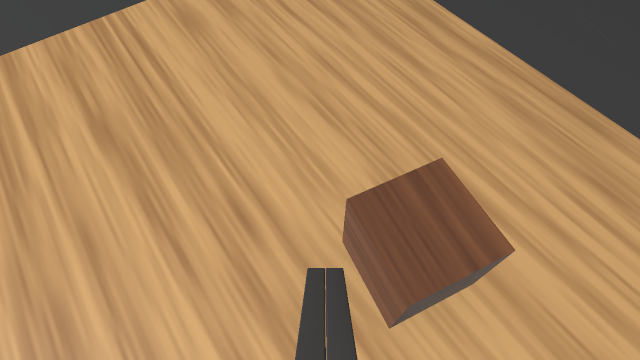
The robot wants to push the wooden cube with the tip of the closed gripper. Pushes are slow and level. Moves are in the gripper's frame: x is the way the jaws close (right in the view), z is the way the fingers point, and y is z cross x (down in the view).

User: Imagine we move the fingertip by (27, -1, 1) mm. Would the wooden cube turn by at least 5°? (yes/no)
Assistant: yes

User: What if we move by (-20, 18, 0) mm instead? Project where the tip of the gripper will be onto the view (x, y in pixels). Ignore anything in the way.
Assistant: (275, 324)

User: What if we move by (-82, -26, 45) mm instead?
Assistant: (145, 178)

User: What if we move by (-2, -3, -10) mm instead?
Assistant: (320, 297)
